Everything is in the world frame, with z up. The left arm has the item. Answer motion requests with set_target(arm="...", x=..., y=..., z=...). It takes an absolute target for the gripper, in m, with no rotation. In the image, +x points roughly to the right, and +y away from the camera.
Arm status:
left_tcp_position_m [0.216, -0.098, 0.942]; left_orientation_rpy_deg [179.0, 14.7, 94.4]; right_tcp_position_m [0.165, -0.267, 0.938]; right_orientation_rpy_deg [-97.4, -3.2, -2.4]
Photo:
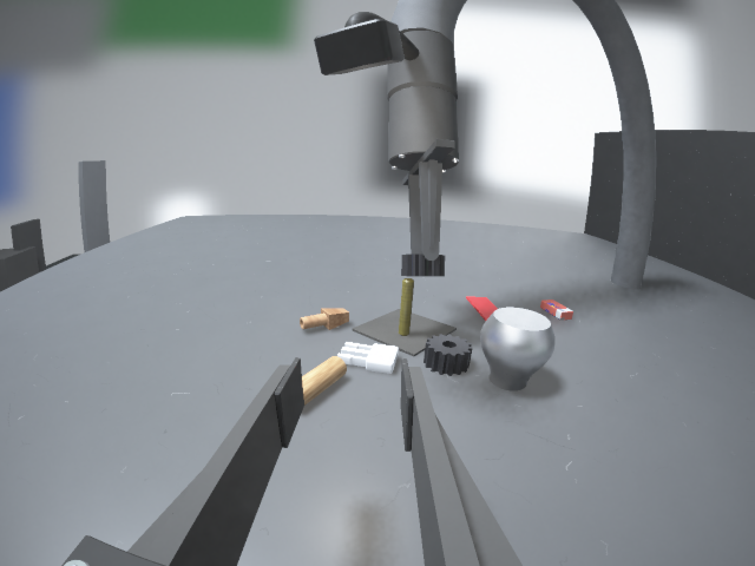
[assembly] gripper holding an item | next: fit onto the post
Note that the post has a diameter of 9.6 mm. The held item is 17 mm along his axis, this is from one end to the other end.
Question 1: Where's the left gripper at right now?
[0.216, -0.098, 0.942]

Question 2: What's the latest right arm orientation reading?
[-97.4, -3.2, -2.4]

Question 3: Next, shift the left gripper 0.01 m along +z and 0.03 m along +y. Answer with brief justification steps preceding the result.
Now at [0.216, -0.098, 0.942]
Move by [0.000, 0.030, 0.010]
x: 0.216 + 0.000 = 0.216
y: -0.098 + 0.030 = -0.068
z: 0.942 + 0.010 = 0.952
Final answer: set_target(arm="left", x=0.216, y=-0.068, z=0.952)
